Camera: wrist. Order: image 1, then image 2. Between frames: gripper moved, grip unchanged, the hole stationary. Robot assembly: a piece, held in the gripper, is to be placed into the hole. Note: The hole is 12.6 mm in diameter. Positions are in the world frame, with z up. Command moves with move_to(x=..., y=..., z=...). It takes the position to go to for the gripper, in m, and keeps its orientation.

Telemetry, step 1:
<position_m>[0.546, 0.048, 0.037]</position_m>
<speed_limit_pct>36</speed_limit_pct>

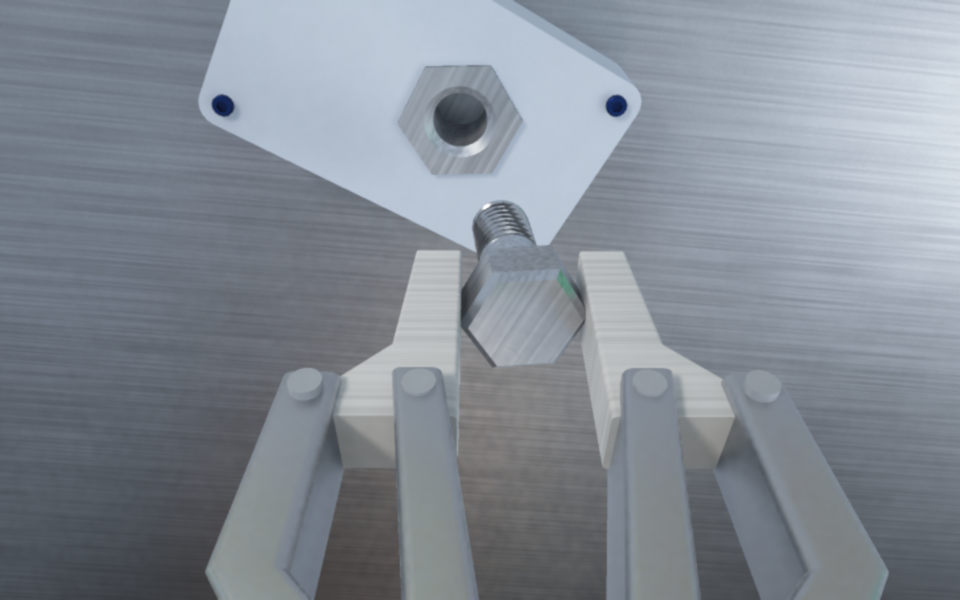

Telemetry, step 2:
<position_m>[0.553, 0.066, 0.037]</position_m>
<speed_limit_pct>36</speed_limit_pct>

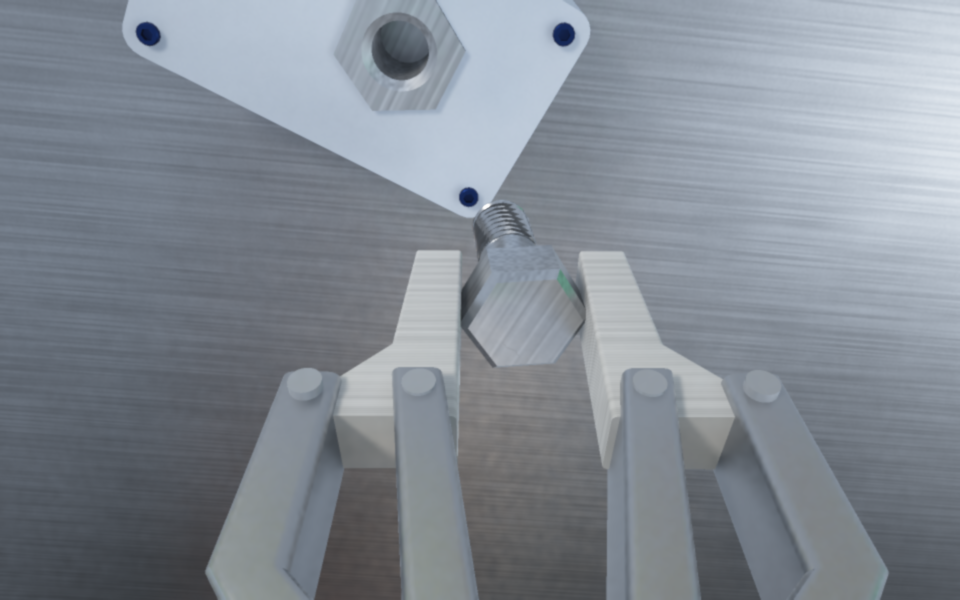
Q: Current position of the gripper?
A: [0.553, 0.066, 0.037]
